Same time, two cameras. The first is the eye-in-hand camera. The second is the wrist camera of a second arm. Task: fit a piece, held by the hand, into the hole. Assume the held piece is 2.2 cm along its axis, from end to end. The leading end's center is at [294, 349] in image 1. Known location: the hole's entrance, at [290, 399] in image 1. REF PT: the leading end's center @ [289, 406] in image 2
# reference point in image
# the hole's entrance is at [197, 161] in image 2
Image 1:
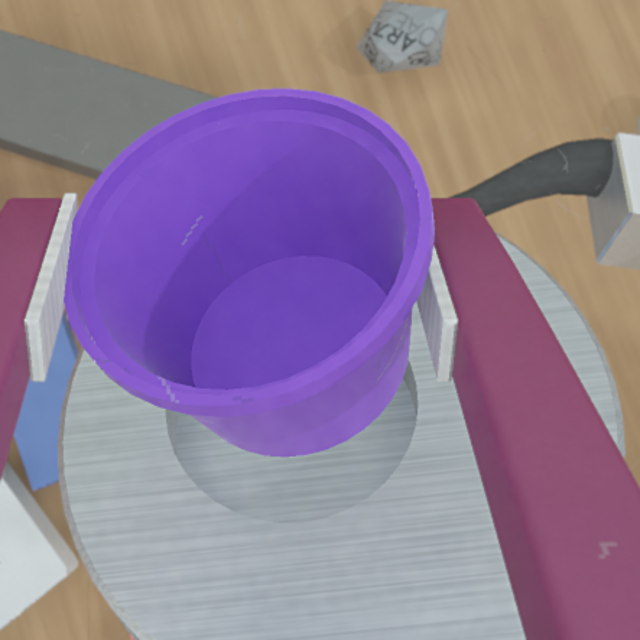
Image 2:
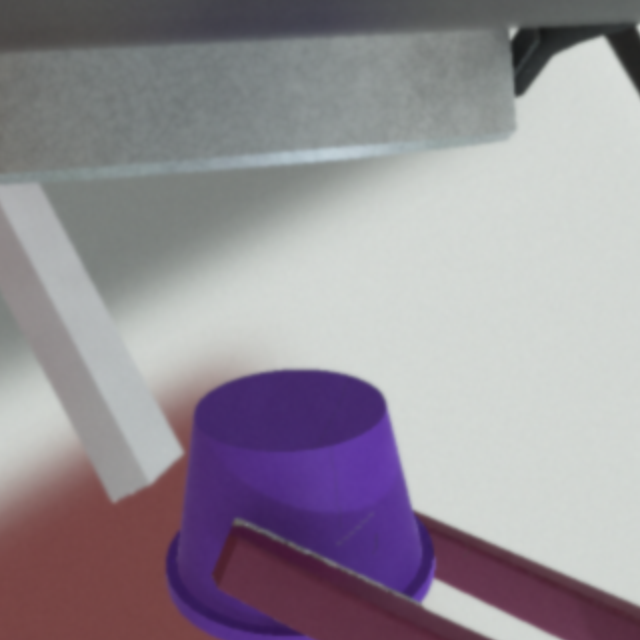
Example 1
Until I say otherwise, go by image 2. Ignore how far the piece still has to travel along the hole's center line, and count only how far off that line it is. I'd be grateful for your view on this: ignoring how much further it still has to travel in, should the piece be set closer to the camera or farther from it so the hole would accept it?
farther
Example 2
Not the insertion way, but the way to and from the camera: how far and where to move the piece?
4.0 mm farther from the camera
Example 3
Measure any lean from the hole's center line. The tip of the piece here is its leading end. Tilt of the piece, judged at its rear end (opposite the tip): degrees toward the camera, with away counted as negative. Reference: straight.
-9.0°
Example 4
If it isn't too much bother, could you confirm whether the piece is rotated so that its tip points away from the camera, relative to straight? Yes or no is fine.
No
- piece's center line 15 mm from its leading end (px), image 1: [258, 272]
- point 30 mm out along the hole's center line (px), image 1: [268, 281]
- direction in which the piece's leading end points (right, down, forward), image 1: [0.27, 0.58, 0.77]
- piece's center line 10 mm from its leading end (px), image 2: [294, 479]
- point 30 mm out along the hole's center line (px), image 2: [216, 391]
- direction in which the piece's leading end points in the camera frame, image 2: [-0.06, -0.98, -0.18]
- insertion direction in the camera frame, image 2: [-0.08, -1.00, -0.02]
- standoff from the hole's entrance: 31.6 mm
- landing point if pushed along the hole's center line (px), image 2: [270, 156]
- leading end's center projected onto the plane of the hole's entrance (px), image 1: [313, 466]
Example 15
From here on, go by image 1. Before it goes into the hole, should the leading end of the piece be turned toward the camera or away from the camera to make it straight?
away
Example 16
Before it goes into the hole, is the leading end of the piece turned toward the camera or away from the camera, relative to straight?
toward
